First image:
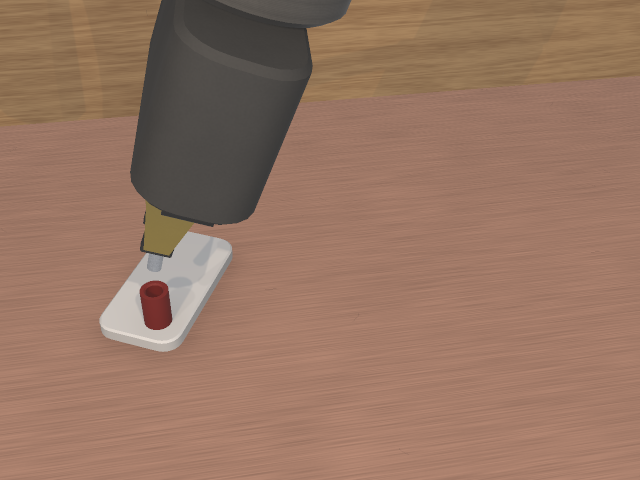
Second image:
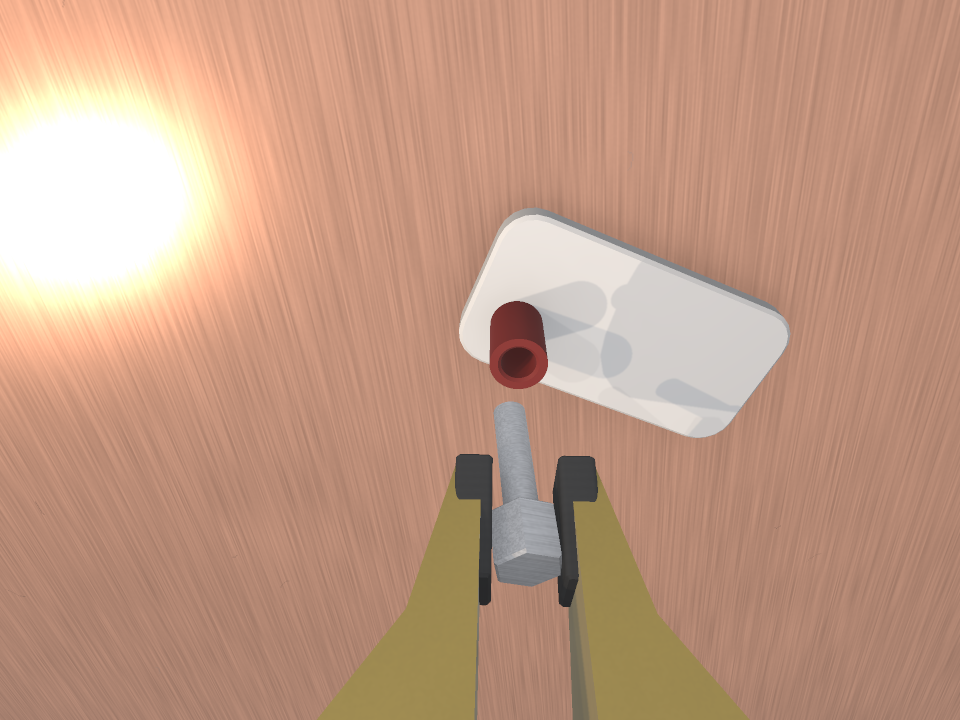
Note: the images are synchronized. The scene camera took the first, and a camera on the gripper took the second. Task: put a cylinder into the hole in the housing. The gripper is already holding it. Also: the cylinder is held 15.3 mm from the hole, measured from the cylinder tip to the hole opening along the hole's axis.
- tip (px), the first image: (154, 267)
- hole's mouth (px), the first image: (153, 290)
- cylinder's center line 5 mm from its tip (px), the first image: (155, 258)
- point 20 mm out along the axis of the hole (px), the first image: (148, 256)
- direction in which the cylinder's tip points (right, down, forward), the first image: [-0.25, 0.81, 0.54]
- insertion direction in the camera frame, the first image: [-0.02, 0.77, 0.64]
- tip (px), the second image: (509, 412)
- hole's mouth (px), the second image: (518, 364)
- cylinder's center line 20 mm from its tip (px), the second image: (520, 498)
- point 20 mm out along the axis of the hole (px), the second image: (521, 418)
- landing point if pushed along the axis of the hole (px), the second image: (508, 371)
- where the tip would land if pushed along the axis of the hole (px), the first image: (157, 293)
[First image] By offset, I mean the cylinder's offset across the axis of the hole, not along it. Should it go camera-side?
No.
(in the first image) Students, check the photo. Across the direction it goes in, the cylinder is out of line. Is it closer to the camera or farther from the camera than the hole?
Closer
